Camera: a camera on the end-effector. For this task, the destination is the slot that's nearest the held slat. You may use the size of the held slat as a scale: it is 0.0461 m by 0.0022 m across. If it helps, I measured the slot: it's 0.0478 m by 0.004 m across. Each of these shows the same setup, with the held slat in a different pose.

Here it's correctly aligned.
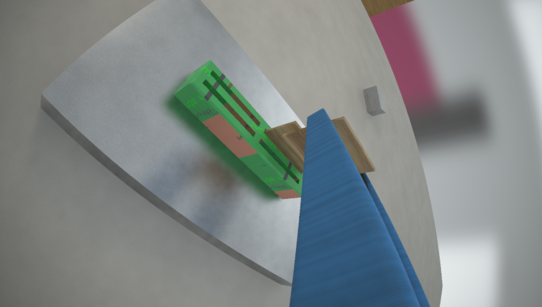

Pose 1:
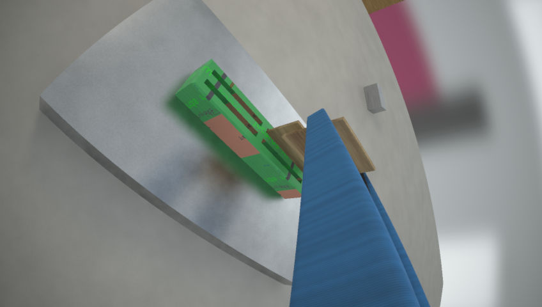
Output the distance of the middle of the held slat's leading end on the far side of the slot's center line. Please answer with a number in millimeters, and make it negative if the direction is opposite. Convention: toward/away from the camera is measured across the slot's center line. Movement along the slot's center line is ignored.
0.3
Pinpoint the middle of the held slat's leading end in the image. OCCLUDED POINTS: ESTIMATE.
[302, 158]
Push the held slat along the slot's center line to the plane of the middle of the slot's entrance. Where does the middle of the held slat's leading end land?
[283, 162]

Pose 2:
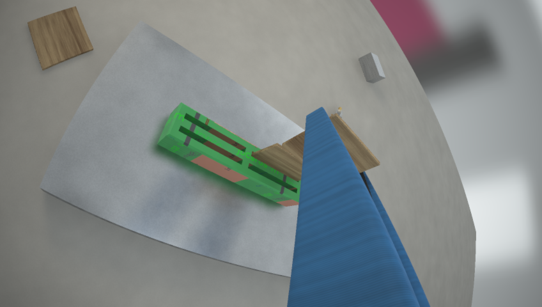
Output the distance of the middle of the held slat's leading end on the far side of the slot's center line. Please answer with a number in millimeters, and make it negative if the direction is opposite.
4.6
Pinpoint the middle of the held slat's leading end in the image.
[306, 165]
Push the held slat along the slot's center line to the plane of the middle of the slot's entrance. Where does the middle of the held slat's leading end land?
[277, 173]

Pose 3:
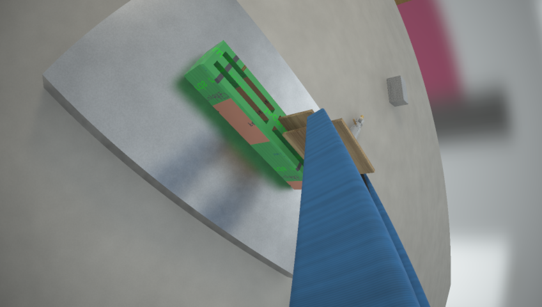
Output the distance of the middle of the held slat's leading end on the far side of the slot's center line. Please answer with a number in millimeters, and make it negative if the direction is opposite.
4.2
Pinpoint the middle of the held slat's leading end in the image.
[302, 156]
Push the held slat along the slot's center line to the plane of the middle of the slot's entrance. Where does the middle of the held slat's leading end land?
[298, 157]

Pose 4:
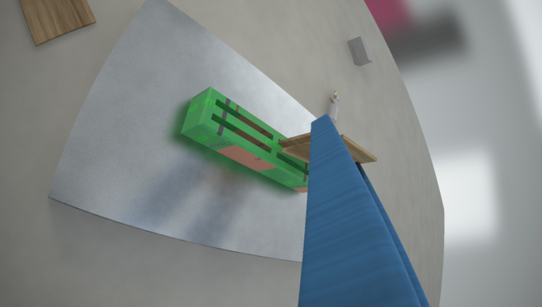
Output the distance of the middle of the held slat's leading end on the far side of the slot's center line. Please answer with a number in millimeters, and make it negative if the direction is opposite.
-6.4
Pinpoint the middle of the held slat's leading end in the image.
[304, 160]
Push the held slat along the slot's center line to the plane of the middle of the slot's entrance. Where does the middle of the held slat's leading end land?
[292, 162]

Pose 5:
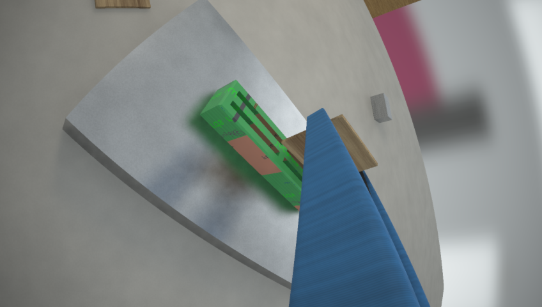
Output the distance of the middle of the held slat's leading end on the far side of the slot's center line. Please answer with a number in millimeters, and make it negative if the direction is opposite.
-14.1
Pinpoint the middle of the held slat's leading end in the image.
[303, 163]
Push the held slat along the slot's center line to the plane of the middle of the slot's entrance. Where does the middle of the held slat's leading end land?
[288, 166]

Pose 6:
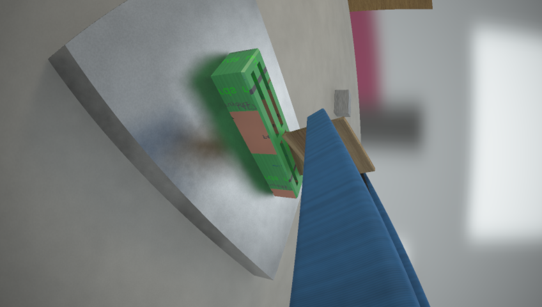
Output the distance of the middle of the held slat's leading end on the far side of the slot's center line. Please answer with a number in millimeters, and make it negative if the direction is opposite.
-9.2
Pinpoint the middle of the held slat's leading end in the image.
[301, 158]
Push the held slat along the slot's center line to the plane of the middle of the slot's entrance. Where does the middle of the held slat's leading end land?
[285, 157]

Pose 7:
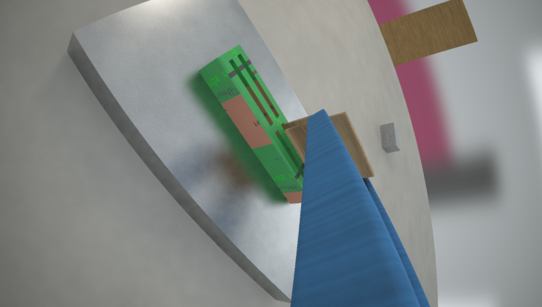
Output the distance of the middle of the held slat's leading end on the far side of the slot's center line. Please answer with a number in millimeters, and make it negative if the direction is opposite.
0.0
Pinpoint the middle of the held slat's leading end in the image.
[301, 158]
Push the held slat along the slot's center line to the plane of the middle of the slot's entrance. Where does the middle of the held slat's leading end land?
[294, 160]
